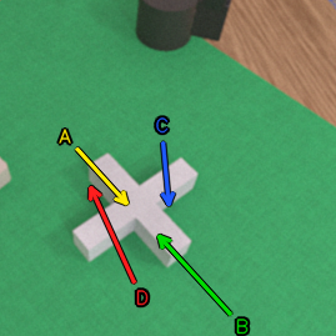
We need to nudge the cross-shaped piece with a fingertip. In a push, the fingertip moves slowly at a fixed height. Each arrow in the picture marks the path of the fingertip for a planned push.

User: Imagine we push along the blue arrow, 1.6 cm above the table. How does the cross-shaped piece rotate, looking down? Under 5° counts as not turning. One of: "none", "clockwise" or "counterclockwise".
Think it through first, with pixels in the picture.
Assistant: The push goes from (163, 142) to (168, 203).
In the picture, it goes mostly down.
The center of mass is at (136, 208). Projected to the push's height, it's at (137, 204).
The push's line passes right of the center of mass.
Pushing down, right of the center of mass, turns it clockwise.
Answer: clockwise
